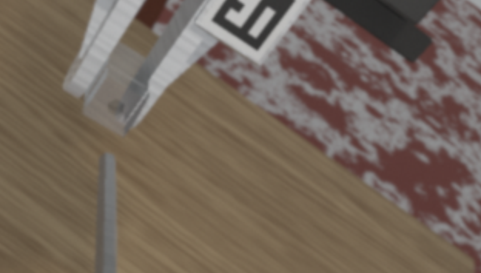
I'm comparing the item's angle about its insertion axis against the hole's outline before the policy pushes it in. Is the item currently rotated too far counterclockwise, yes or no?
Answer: Yes.

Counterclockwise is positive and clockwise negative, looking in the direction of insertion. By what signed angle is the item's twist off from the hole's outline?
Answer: +13.2°

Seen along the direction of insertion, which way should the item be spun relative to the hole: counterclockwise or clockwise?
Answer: It should be spun clockwise.

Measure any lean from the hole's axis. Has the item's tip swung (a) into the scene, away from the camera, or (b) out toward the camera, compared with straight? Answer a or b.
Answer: a

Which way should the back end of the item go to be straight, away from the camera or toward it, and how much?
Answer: Away from the camera, 7.3 degrees.

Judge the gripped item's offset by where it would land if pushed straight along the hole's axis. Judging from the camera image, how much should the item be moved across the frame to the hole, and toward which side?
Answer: 1 mm toward the right

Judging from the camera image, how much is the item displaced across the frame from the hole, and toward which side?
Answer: 1 mm toward the left

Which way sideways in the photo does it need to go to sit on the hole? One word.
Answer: right
